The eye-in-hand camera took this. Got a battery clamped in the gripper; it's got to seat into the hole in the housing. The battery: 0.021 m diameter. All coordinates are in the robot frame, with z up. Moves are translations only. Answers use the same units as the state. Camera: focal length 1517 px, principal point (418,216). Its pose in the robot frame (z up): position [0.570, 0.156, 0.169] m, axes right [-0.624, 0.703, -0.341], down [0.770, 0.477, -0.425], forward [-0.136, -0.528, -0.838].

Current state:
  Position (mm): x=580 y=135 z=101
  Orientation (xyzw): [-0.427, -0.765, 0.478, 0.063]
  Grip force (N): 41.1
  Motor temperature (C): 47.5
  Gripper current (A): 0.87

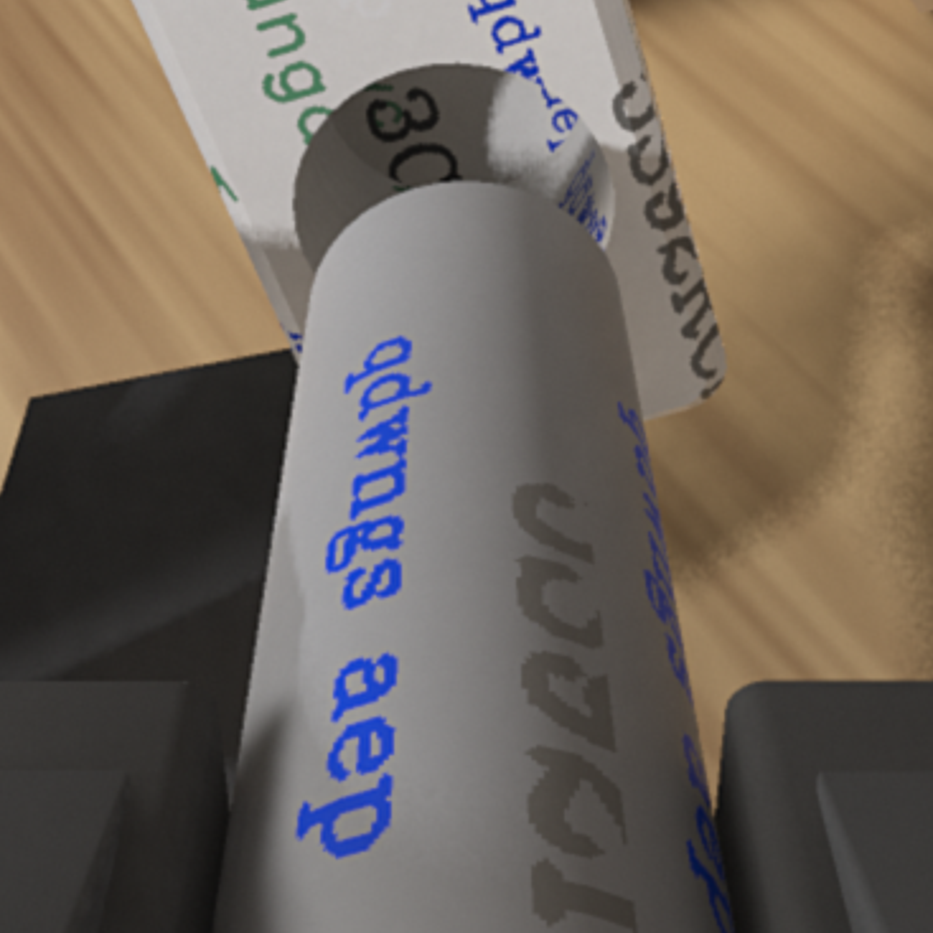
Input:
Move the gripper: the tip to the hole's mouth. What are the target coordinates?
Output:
x=574 y=127 z=97
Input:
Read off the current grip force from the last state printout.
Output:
41.1 N
